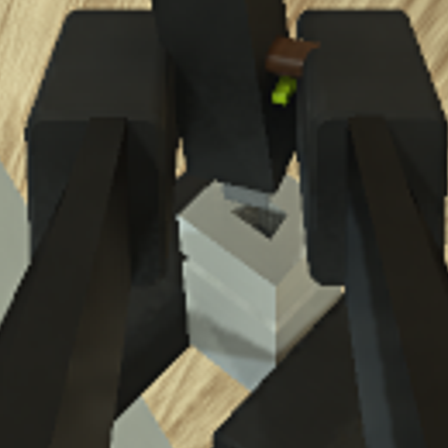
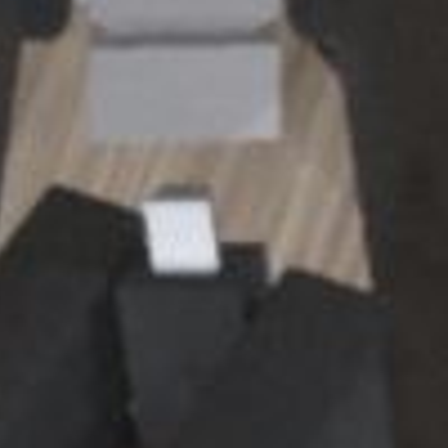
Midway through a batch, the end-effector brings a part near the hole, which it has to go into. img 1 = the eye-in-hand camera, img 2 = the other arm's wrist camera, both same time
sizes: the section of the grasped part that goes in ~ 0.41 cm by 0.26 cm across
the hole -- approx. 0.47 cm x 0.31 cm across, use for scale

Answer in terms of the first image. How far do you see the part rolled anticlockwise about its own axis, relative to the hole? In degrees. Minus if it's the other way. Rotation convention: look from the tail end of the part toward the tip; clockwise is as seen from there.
19.6
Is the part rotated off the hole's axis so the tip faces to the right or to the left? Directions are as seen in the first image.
Right
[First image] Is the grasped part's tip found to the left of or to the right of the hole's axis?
Left
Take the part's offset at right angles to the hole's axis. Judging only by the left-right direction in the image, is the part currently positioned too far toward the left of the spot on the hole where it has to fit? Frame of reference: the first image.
Yes
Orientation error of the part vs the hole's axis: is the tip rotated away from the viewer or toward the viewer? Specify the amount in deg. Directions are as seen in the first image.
5.1 degrees toward
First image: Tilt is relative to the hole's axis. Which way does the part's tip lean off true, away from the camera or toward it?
Toward
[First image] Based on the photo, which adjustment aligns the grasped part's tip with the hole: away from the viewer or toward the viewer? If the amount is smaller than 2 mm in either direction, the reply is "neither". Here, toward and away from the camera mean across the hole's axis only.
neither
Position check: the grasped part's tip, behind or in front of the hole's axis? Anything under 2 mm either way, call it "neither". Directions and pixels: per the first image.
neither
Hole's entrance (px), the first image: (261, 214)
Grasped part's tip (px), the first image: (252, 193)
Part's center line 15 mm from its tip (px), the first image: (230, 70)
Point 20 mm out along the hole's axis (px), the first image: (258, 68)
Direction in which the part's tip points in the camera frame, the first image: [0.12, 0.75, 0.65]
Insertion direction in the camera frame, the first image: [0.02, 0.69, 0.72]
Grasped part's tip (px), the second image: (181, 191)
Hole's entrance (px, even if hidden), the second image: (181, 112)
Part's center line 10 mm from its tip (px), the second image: (203, 342)
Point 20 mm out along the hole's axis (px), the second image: (183, 415)
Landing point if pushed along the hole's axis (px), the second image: (181, 120)
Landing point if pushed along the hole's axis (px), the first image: (252, 224)
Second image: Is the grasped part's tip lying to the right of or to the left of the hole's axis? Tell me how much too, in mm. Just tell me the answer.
0.0 mm
